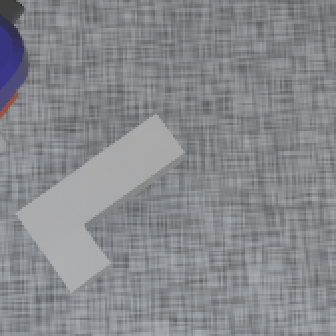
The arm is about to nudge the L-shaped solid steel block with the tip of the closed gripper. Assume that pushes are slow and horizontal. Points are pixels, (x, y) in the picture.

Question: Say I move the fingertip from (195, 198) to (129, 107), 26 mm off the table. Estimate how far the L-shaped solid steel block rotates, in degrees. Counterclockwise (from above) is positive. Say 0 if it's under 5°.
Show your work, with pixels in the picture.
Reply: In the picture, it goes mostly up.
The center of mass is at (96, 202).
The push's line passes right of the center of mass.
Pushing up, right of the center of mass, turns it counterclockwise.
Answer: 42
